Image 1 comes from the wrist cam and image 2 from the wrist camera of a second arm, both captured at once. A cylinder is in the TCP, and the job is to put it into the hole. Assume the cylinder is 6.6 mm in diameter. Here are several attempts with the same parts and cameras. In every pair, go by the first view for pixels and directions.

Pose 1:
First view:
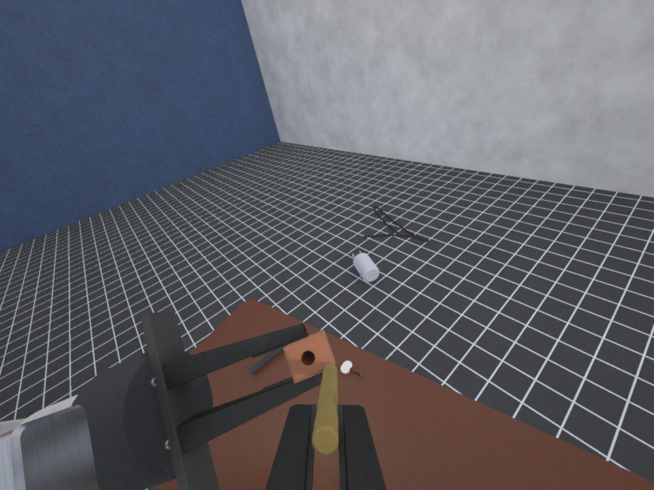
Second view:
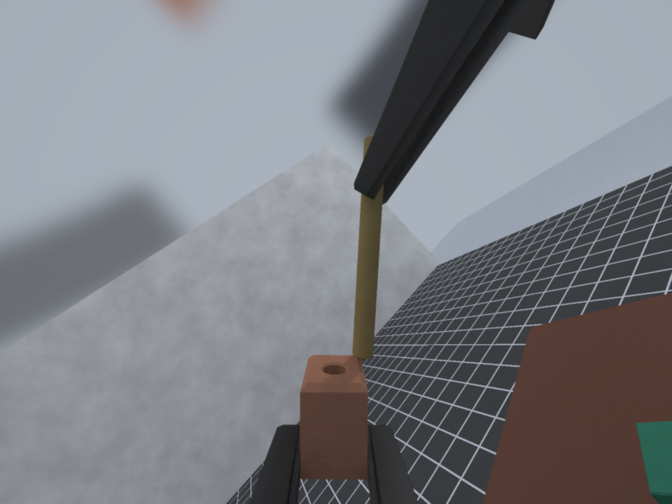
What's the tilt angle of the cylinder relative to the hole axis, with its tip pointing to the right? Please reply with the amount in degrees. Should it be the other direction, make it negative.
1
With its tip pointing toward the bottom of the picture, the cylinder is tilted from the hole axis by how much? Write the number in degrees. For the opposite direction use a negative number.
-3
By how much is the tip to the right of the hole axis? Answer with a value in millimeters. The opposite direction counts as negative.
11
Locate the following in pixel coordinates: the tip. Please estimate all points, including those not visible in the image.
(330, 370)

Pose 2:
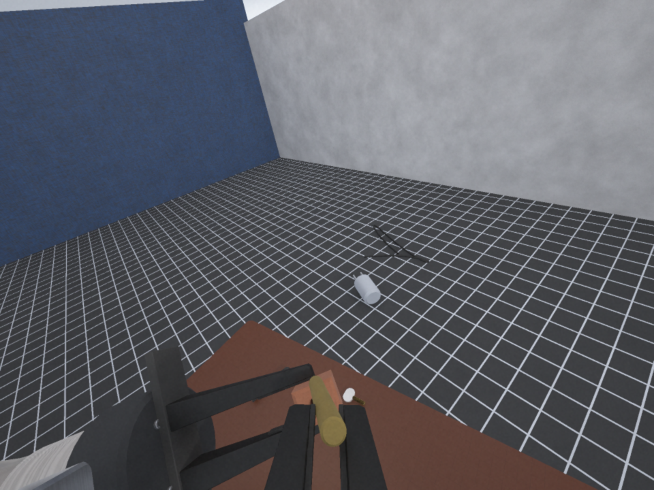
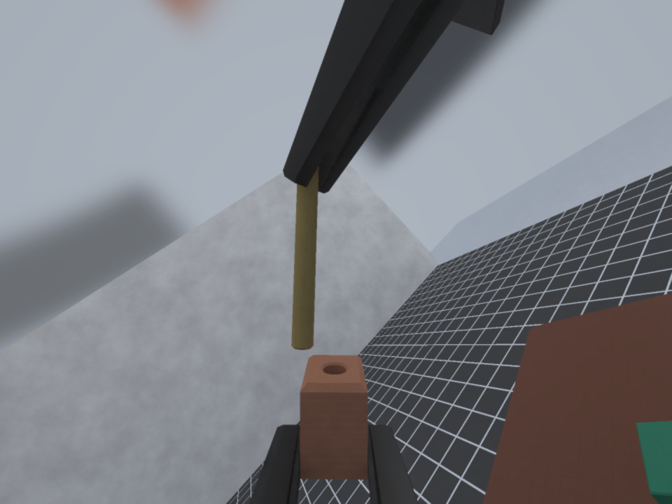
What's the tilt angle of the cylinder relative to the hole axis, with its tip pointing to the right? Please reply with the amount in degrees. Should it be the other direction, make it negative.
-6
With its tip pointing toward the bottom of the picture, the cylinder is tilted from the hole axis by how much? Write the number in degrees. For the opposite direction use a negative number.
1
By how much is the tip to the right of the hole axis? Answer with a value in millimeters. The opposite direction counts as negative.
0
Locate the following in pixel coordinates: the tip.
(315, 383)

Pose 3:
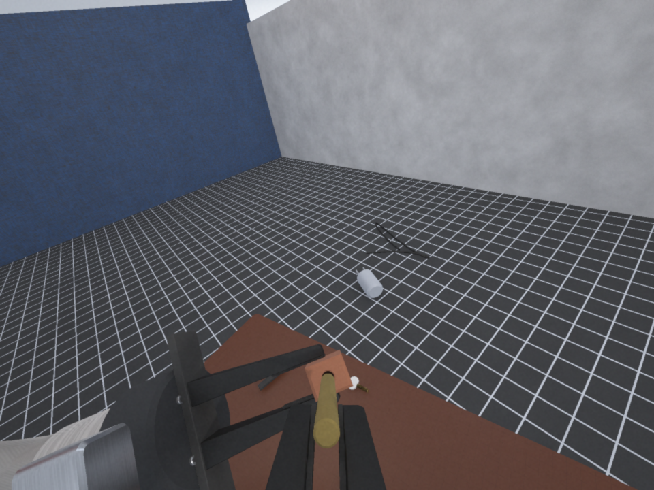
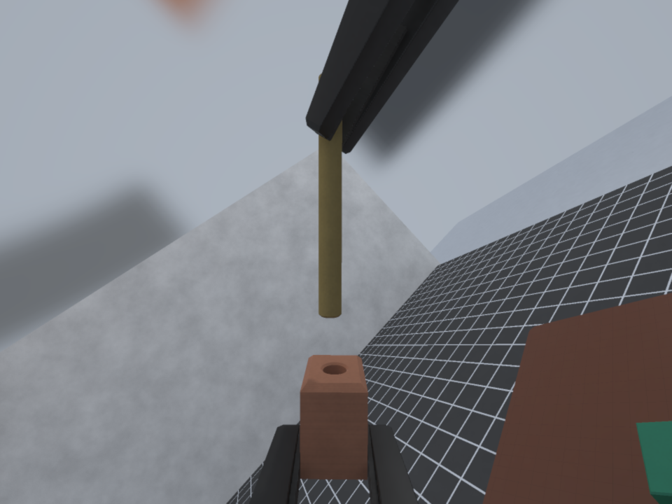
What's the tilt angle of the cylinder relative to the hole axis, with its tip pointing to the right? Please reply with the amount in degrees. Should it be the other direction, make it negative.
0
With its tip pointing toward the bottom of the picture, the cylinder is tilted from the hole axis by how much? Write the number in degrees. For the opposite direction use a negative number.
0
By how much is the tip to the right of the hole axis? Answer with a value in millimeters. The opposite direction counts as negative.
0
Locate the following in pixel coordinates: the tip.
(327, 380)

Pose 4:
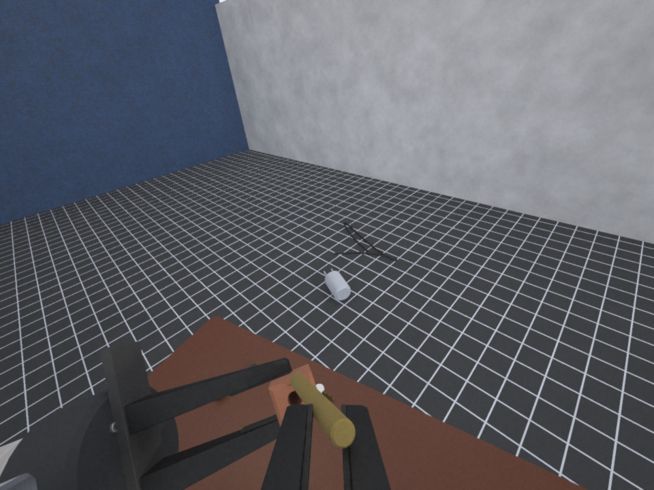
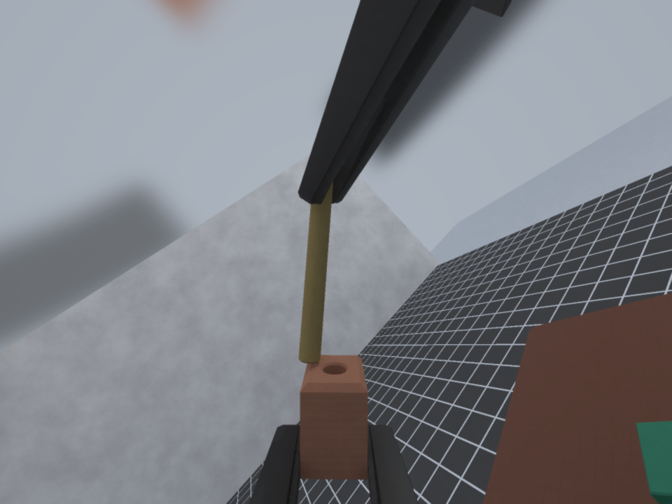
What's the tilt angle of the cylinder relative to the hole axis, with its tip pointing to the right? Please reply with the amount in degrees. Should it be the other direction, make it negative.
-9
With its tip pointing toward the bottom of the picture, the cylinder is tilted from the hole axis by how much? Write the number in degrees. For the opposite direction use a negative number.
0
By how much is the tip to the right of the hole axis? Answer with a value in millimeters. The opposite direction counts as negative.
0
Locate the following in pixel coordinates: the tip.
(296, 379)

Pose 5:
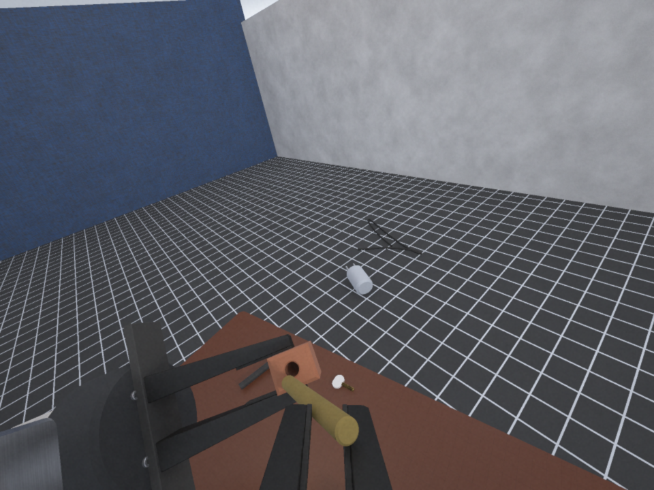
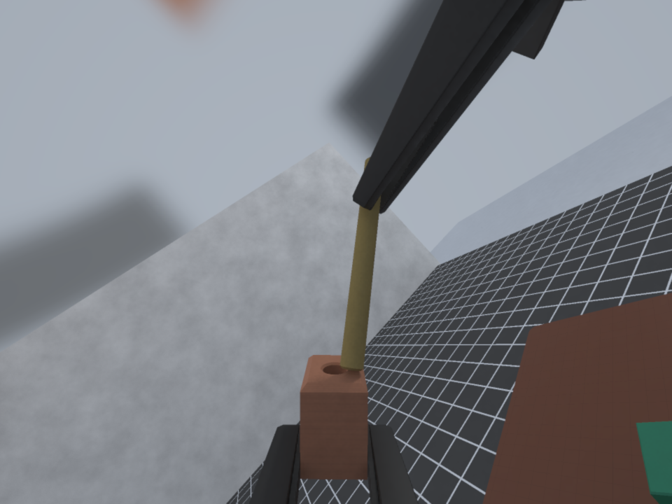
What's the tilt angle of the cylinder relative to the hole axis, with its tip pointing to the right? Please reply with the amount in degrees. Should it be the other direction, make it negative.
-21
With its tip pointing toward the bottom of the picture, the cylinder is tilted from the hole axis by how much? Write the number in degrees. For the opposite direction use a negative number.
0
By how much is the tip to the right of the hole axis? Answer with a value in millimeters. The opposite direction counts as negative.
-1
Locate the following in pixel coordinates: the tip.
(288, 382)
